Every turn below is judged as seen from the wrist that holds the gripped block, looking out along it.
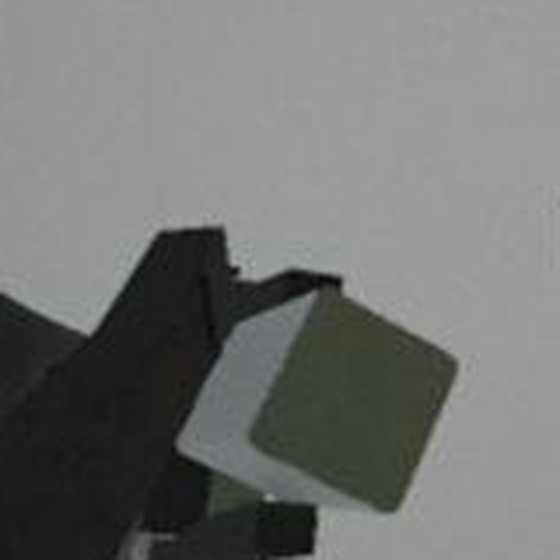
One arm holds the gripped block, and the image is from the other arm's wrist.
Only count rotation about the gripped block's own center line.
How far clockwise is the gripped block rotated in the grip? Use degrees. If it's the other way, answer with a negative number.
-20

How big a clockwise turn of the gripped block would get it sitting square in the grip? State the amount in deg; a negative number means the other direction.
20

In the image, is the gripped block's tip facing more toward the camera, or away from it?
Toward
